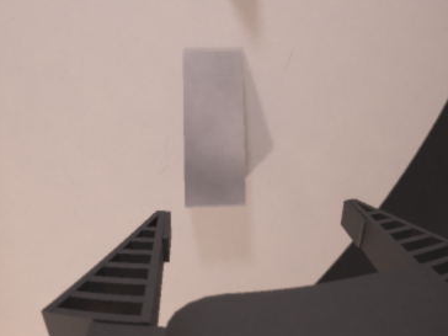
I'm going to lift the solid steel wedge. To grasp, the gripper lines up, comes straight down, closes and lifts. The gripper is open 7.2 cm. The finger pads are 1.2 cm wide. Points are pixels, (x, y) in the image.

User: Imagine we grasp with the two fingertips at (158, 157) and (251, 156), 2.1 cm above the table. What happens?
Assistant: It's held firmly, and lifts cleanly.
